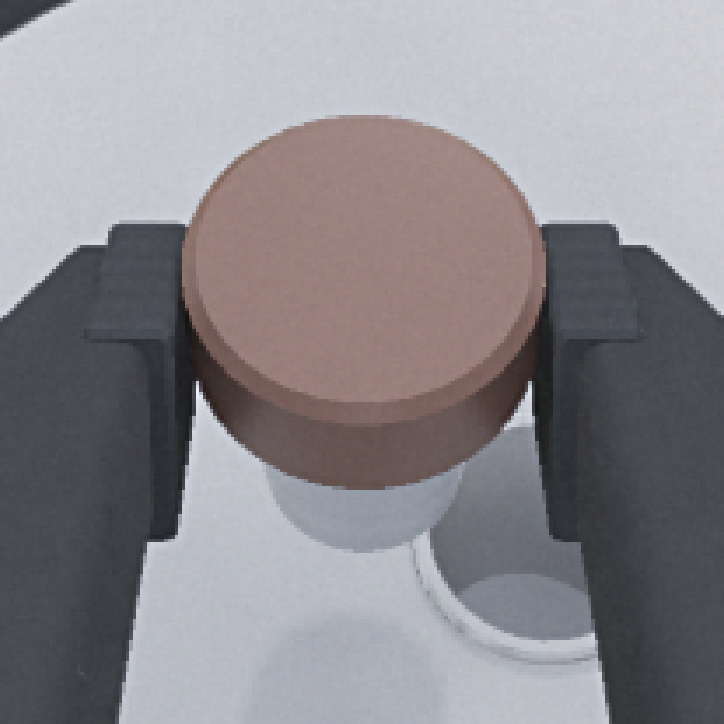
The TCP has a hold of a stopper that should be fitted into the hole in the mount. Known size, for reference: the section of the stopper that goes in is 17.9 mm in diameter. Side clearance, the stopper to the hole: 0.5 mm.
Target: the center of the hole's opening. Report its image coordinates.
(543, 528)

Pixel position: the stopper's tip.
(363, 459)

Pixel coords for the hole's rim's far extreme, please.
(546, 424)

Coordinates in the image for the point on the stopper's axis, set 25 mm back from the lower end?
(363, 280)

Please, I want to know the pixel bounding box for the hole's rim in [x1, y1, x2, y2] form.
[428, 424, 659, 640]

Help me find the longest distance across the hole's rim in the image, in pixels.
233 px

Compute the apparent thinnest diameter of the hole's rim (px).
212 px

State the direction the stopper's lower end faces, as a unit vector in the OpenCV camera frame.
[0.00, 0.70, 0.71]

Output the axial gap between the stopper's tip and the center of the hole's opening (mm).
11.1 mm

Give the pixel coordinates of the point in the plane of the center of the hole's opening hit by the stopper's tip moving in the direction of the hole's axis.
(363, 526)

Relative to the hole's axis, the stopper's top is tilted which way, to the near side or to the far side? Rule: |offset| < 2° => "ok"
ok

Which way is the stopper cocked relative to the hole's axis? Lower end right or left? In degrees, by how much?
0.0°
